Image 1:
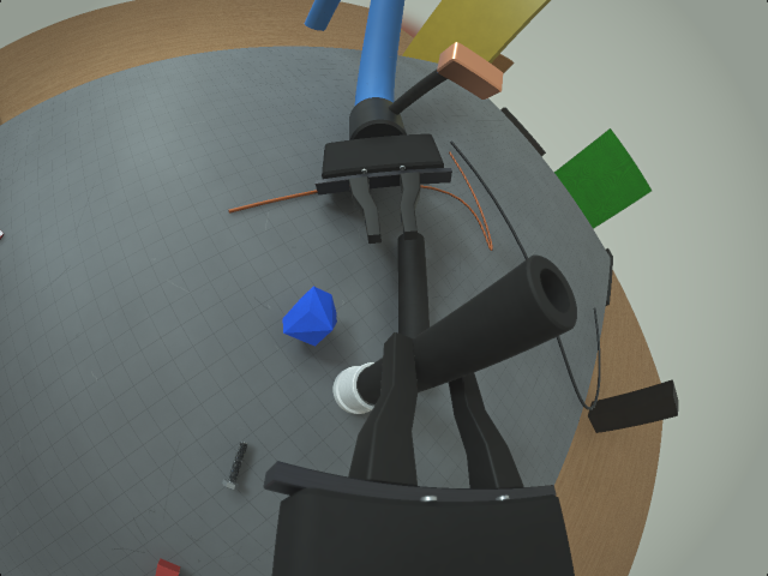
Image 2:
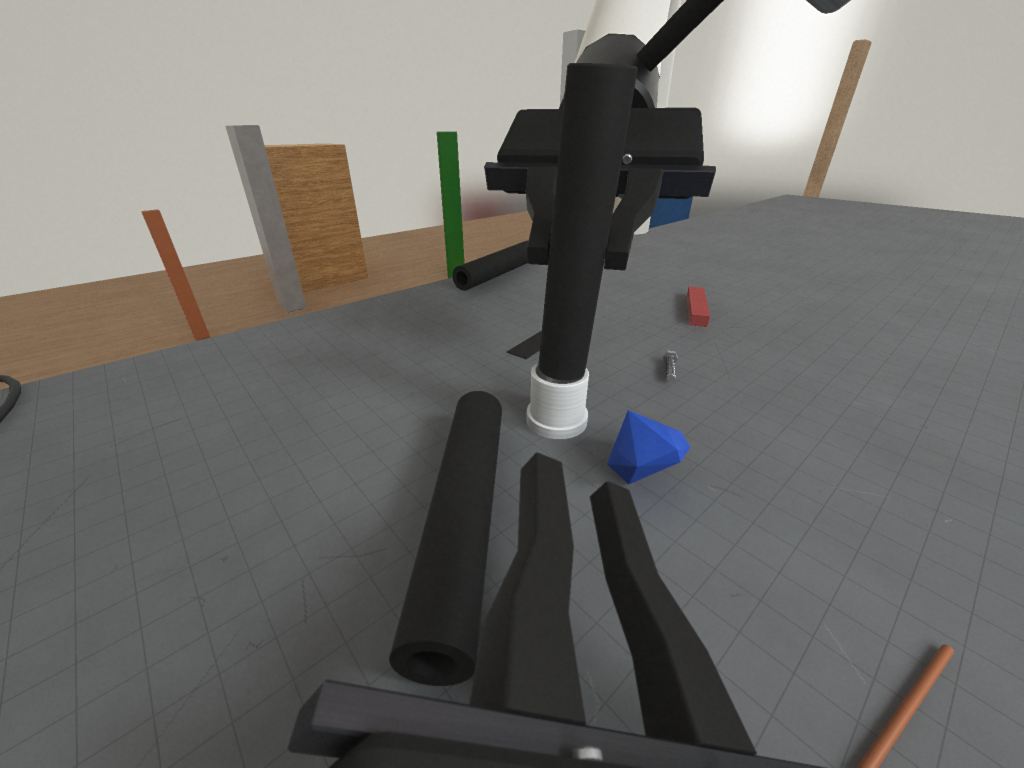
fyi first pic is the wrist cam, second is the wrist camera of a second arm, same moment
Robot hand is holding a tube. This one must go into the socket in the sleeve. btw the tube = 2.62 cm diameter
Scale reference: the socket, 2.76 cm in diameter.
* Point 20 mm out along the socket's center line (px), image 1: (390, 382)
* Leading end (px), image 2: (561, 367)
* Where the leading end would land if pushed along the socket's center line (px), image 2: (561, 371)
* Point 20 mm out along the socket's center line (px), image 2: (562, 338)
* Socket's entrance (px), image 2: (559, 371)
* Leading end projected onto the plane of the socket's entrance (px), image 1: (374, 385)
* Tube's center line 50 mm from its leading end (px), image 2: (573, 281)
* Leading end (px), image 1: (376, 385)
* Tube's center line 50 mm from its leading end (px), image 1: (416, 366)
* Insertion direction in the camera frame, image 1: [-0.47, 0.39, 0.79]
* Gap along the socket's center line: 3 mm
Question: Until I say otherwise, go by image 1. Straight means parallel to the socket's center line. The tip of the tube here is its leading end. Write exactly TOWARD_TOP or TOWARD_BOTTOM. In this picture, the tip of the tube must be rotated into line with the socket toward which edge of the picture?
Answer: TOWARD_TOP
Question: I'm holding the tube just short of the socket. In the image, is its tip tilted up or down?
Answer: Down
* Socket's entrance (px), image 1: (375, 385)
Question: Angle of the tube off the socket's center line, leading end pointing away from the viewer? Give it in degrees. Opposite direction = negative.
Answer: 1
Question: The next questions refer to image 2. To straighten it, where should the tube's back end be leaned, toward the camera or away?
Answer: It should be leaned away from the camera.
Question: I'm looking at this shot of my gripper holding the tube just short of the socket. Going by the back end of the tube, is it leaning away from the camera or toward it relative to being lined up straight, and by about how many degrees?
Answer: Toward the camera, 4°
